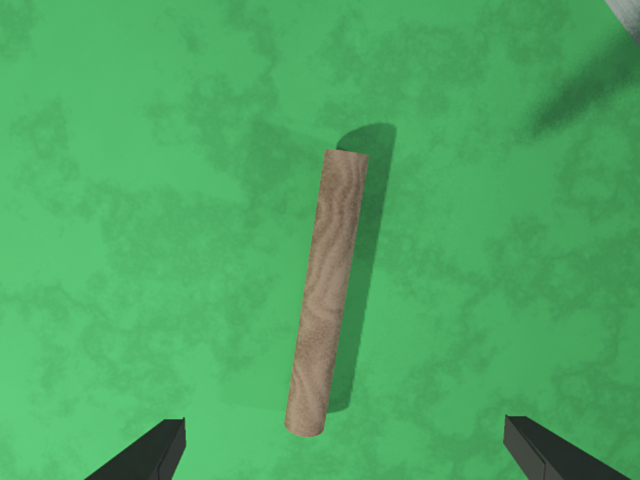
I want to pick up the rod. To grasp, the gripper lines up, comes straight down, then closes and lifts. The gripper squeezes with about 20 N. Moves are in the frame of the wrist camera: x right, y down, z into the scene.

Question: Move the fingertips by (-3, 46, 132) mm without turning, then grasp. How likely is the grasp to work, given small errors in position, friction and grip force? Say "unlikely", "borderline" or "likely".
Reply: borderline
